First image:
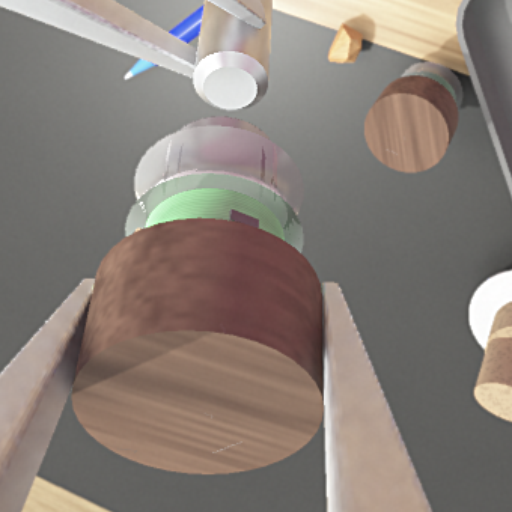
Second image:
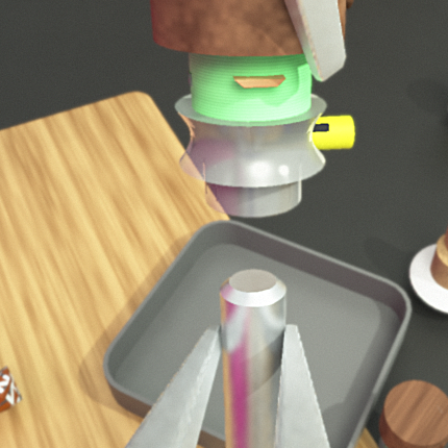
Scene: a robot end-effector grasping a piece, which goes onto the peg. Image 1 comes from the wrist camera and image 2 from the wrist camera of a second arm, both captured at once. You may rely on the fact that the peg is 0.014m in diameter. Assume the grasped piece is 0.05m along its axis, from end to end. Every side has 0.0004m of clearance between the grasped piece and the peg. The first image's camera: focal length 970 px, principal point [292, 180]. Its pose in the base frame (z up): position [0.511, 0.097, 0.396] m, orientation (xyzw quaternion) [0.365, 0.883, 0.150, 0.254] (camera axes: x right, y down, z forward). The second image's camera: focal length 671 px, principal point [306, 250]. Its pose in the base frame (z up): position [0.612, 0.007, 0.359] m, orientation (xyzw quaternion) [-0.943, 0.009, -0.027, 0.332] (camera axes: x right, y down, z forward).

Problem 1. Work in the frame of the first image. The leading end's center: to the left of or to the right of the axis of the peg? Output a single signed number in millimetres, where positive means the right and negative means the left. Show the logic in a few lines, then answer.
Leading end at [222, 158], peg at [230, 88]
Gap along the axis ≈ 18.9 mm
Pushed straight on, it lands at [229, 89]
Its miss has a component of 0.6 px to the left
Scale that way ≈ 5.41 px/mm
Offset = 0.6 / 5.41 = 0.1 mm
So: -0.1
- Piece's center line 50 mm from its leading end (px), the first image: [198, 407]
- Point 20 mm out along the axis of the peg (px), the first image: [222, 161]
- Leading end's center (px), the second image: [253, 198]
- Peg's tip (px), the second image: [253, 280]
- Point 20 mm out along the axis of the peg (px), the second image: [252, 192]
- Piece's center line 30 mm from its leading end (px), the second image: [250, 42]
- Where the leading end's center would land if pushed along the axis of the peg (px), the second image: [254, 280]

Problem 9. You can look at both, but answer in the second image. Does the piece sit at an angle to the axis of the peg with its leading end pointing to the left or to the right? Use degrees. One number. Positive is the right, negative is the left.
1
